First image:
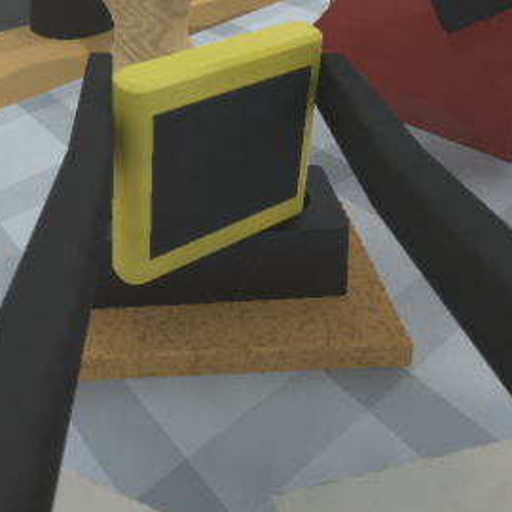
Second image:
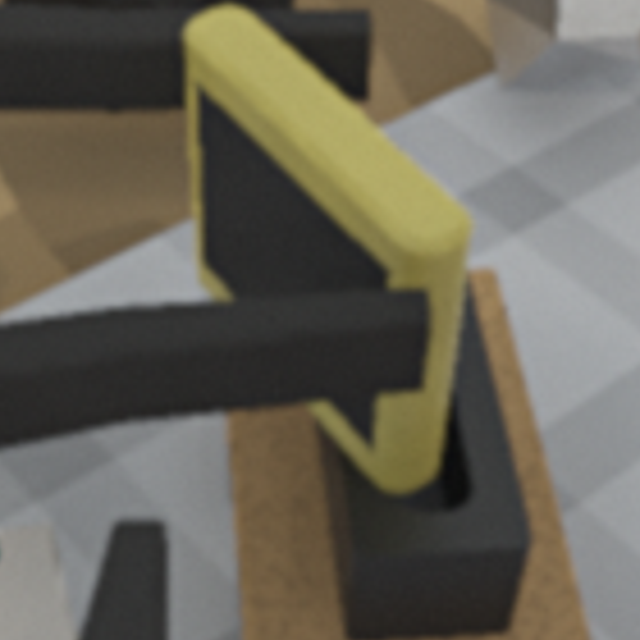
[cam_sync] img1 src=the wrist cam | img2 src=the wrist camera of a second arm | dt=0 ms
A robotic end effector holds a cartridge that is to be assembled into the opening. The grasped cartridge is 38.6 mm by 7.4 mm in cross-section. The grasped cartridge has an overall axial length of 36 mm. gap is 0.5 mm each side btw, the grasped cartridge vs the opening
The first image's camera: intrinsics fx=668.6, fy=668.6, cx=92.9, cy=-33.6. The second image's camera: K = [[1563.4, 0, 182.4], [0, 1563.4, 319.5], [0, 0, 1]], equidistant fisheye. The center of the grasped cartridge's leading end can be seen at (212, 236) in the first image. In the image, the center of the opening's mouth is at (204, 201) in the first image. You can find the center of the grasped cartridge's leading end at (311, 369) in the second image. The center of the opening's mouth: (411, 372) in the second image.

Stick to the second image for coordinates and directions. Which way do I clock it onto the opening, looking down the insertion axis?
Clockwise

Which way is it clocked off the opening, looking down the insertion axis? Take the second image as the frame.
Counterclockwise
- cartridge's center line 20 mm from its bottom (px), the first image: (218, 139)
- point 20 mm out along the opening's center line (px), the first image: (199, 110)
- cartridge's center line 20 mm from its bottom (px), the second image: (316, 239)

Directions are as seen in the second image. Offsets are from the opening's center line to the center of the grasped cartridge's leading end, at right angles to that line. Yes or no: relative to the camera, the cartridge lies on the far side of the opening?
No

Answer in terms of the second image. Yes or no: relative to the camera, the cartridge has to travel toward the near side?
No
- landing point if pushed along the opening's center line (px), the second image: (310, 377)

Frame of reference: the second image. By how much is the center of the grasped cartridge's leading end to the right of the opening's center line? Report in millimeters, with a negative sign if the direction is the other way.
-11

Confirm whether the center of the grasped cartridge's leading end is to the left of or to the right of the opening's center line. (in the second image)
left

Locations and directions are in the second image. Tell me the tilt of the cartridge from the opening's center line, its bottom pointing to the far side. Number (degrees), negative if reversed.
5

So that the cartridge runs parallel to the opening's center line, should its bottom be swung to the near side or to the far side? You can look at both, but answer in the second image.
near side
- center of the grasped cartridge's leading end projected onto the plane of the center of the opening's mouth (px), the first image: (212, 242)

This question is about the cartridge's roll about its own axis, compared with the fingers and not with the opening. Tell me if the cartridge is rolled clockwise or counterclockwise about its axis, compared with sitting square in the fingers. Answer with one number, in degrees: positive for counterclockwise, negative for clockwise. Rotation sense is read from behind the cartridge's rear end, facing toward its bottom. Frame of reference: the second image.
30
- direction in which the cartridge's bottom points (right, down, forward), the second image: [0.04, 0.66, 0.75]
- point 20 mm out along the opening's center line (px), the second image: (426, 233)
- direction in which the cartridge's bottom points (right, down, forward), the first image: [0.01, 0.94, 0.34]
